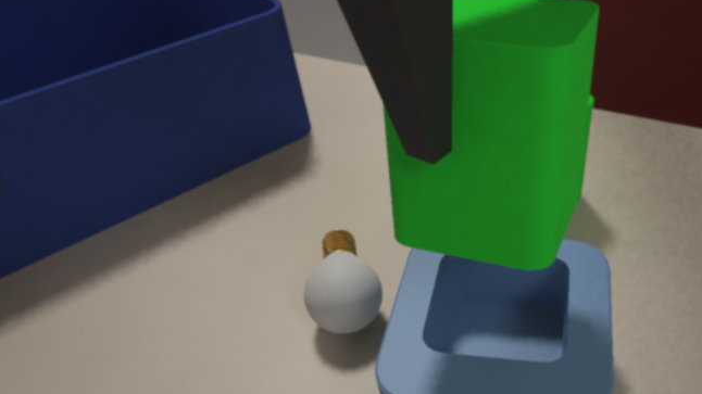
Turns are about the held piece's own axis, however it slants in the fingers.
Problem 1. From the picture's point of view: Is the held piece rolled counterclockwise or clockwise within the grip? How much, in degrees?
Counterclockwise, 17°

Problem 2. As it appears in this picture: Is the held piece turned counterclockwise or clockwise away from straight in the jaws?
Counterclockwise

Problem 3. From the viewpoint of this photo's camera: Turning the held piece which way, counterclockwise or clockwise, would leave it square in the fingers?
Clockwise
